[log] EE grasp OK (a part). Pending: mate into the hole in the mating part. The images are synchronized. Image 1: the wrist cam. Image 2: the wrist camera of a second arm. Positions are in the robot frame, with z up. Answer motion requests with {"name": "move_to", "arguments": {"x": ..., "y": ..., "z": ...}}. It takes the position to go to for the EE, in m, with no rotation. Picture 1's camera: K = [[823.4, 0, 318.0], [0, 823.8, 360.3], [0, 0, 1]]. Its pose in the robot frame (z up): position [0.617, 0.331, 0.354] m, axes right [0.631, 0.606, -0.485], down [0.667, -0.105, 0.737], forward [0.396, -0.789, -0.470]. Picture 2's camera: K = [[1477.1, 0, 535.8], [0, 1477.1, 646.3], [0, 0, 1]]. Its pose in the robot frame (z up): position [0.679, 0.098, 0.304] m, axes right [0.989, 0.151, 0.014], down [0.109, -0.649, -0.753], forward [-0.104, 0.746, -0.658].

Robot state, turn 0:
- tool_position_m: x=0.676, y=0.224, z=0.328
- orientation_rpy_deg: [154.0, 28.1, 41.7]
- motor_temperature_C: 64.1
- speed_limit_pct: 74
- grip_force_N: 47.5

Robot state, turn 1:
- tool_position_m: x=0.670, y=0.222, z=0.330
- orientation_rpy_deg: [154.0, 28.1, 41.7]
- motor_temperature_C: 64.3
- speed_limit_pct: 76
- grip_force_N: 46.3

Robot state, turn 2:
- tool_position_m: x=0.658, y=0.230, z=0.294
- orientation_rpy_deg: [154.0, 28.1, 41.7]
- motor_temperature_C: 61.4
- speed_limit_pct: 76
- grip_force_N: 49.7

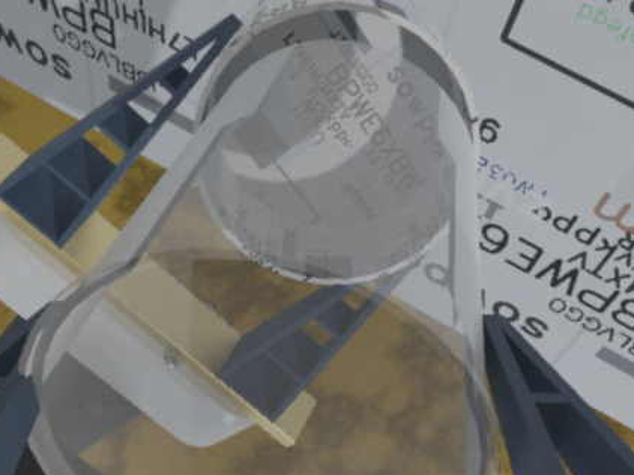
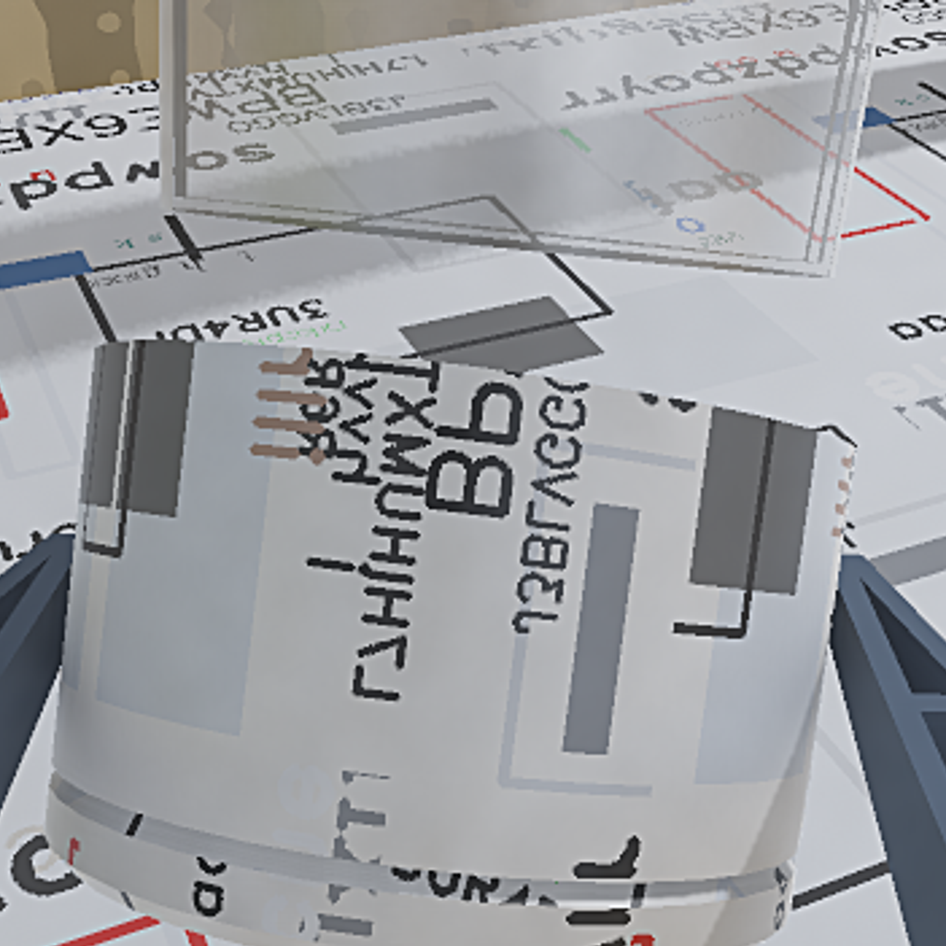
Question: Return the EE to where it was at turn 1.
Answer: {"name": "move_to", "arguments": {"x": 0.670, "y": 0.222, "z": 0.330}}
